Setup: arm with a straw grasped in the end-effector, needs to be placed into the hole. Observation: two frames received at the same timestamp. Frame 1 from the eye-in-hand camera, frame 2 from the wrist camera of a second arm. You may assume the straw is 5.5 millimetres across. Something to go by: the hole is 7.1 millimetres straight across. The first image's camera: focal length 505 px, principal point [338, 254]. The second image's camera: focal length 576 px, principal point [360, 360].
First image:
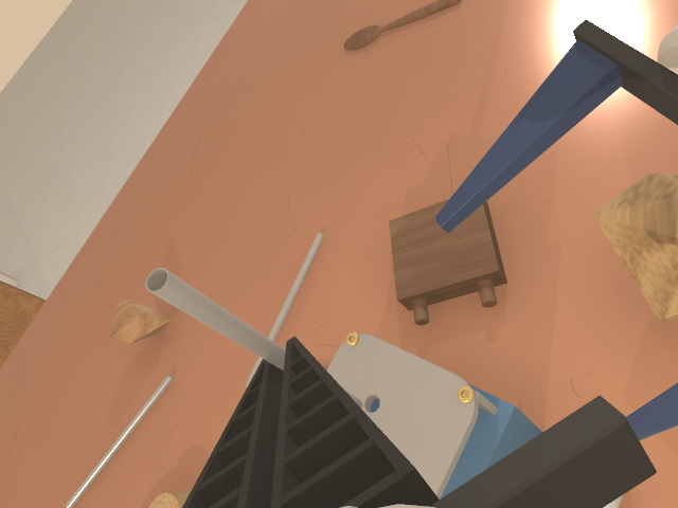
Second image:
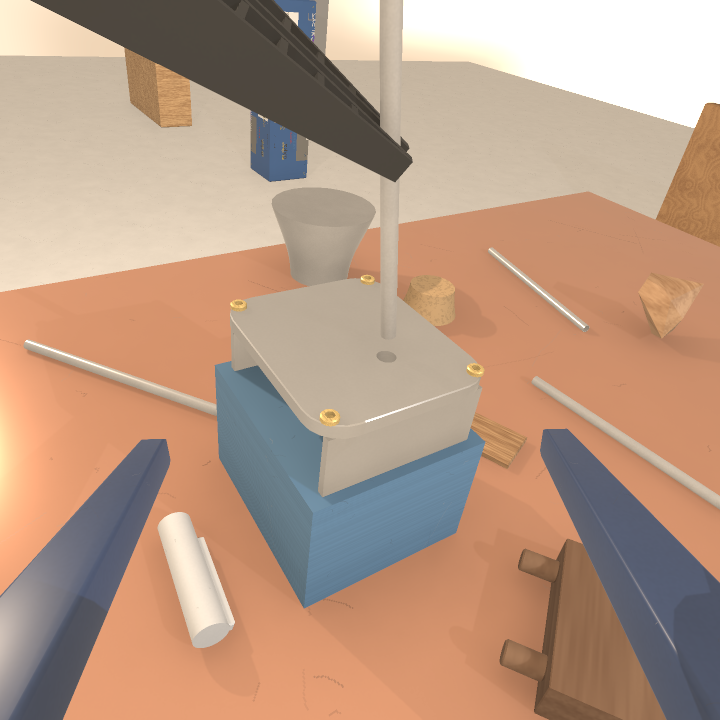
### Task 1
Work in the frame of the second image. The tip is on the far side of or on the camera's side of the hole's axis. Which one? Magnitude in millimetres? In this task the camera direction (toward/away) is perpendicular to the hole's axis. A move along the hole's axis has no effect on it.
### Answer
far side, 4.3 mm
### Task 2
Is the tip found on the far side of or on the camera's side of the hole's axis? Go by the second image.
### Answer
far side
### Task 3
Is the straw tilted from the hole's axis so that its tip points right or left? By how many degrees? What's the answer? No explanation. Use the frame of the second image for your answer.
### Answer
right, 7°
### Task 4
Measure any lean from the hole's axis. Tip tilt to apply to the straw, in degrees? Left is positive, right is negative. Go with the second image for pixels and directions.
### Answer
+7°
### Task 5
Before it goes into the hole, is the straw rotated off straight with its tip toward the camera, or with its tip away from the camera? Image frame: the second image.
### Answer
It's rotated with its tip away from the camera.
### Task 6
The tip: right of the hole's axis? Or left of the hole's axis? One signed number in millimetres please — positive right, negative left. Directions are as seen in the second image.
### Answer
-0.6
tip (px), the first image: [356, 405]
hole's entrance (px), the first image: [372, 403]
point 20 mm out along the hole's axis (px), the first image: [347, 390]
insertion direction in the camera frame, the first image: [0.51, 0.47, 0.72]
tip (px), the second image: [388, 334]
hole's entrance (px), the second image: [386, 356]
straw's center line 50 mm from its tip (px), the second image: [389, 204]
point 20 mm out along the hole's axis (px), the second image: [394, 307]
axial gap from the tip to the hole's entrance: 6.4 mm
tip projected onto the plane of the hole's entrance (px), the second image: [385, 349]
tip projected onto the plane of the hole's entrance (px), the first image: [363, 409]
